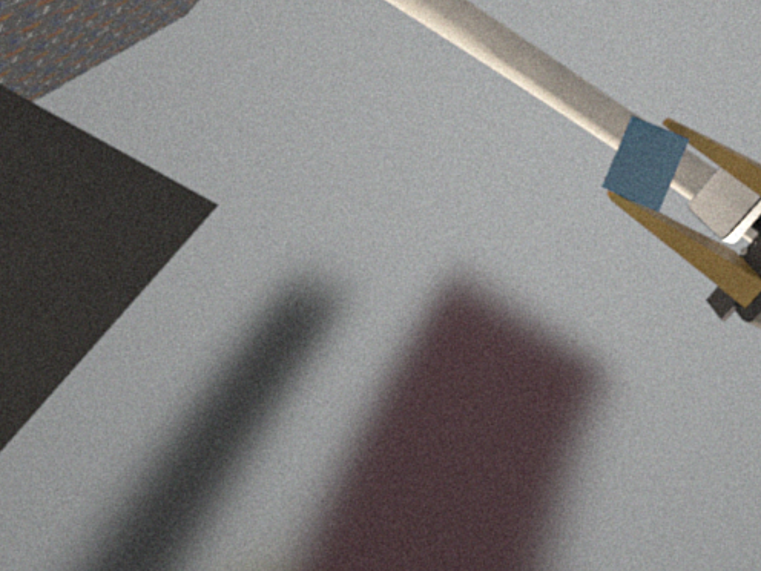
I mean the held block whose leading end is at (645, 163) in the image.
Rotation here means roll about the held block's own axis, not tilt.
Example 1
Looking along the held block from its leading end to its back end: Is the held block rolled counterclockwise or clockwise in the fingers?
counterclockwise
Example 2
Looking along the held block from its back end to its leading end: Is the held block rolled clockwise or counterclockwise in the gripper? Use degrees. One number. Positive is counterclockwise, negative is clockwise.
-16
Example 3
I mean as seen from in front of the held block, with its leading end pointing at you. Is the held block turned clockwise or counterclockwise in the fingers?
counterclockwise
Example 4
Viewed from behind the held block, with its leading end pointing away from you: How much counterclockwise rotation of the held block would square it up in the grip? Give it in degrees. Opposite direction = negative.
16
